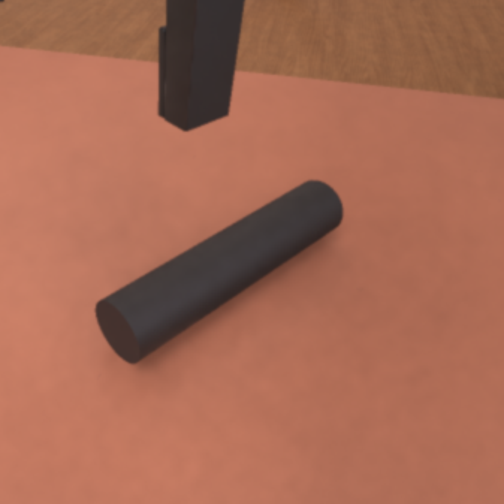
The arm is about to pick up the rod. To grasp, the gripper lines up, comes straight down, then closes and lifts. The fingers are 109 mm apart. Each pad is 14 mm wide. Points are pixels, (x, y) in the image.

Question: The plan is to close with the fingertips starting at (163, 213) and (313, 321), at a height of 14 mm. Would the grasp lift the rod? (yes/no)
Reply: yes
